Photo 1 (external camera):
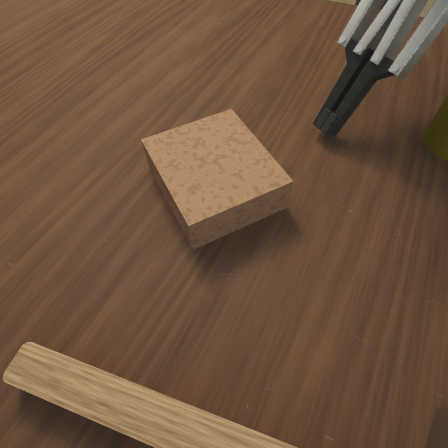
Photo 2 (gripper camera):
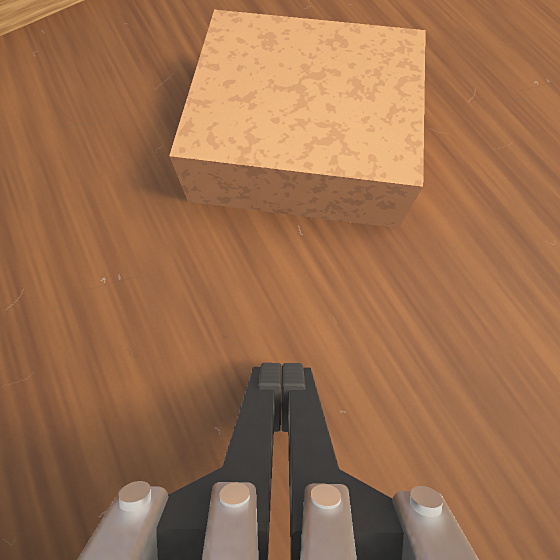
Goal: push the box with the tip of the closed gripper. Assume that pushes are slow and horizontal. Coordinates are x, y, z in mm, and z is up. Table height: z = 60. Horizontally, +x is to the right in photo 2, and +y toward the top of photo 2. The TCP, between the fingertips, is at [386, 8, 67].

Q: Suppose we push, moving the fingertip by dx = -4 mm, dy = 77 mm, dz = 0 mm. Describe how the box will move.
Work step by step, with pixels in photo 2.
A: The push goes from [281, 384] to [270, 170].
In photo 2, it goes mostly up.
The center of mass is at [305, 117]. Projected to the push's height, it's at [304, 128].
The push's line passes left of the center of mass.
Pushing up, left of the center of mass, turns it clockwise.
Answer: It slides, and turns clockwise by about 5° (seen from above).

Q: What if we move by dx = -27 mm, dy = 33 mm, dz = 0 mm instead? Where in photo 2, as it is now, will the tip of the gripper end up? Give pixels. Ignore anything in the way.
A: [199, 281]
